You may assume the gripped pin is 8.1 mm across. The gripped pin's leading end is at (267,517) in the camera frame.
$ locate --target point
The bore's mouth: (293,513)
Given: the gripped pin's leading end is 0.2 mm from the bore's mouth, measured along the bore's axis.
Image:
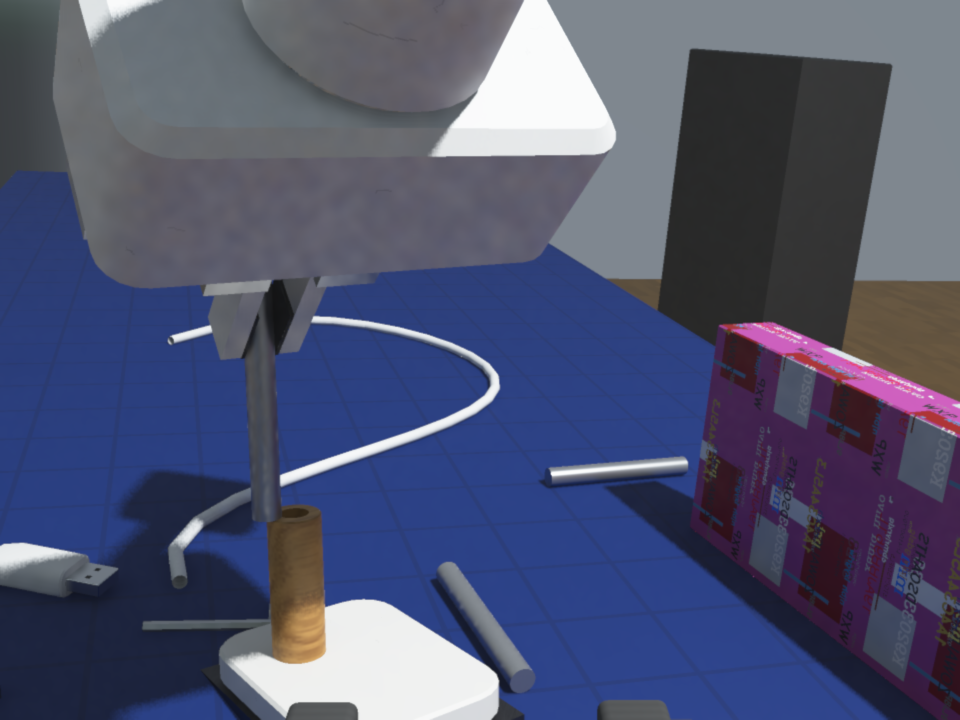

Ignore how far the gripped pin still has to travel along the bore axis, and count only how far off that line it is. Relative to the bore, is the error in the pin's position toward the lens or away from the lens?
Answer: Toward the lens
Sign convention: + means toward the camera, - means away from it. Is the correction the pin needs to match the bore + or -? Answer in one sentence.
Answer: The correction is -.
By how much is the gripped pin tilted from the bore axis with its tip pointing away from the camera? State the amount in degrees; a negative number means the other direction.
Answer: 0.0
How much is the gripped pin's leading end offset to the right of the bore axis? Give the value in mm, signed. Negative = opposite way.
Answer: -7
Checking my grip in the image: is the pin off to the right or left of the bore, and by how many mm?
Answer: Left, 7 mm
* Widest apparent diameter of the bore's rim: 30 px
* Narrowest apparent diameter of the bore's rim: 10 px
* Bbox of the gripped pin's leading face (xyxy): [252, 512, 281, 522]
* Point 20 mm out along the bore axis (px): (291,443)
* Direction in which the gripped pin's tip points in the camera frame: [0.00, 0.98, 0.20]
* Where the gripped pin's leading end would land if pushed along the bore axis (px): (267,517)
